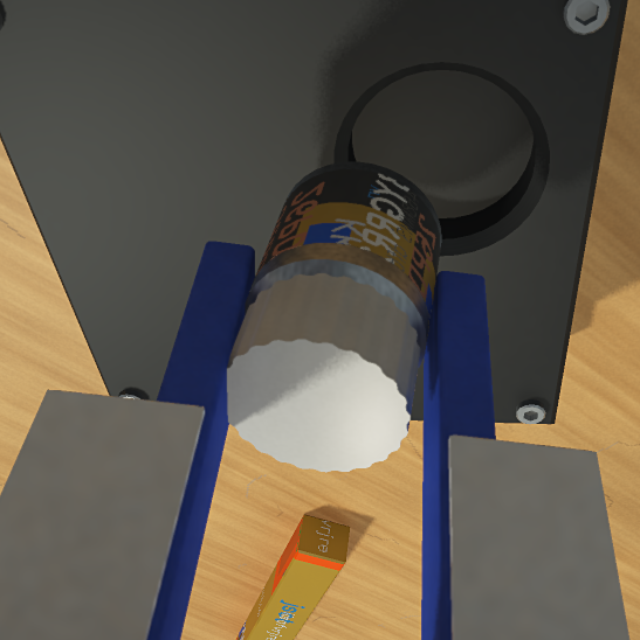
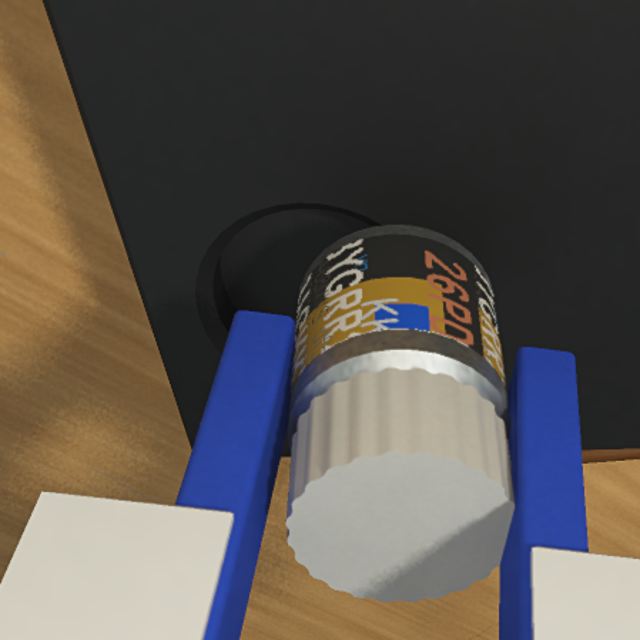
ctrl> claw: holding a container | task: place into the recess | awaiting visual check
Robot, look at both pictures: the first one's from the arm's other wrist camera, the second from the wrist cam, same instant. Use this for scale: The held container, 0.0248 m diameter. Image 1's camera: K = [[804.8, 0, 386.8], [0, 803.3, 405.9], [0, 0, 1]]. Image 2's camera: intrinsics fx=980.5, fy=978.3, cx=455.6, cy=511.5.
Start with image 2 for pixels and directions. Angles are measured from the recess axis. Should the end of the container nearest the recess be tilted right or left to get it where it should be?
right
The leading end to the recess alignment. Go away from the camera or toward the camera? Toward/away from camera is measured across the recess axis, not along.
Away
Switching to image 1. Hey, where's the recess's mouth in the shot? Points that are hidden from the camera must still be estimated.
(440, 168)
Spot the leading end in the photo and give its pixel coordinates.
(362, 227)
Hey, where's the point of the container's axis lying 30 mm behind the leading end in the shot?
(327, 360)
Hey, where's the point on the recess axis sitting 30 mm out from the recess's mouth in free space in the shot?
(434, 293)
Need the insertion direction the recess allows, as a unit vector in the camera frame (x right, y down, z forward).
[0.07, -0.73, 0.68]
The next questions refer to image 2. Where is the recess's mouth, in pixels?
(317, 311)
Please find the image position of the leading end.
(396, 301)
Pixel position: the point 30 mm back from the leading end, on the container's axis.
(401, 469)
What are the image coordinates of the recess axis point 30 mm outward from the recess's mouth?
(291, 465)
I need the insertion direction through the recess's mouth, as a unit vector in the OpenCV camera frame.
[0.00, -0.74, 0.67]
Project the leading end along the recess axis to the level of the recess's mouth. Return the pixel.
(399, 270)
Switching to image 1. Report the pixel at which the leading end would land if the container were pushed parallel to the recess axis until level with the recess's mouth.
(366, 202)
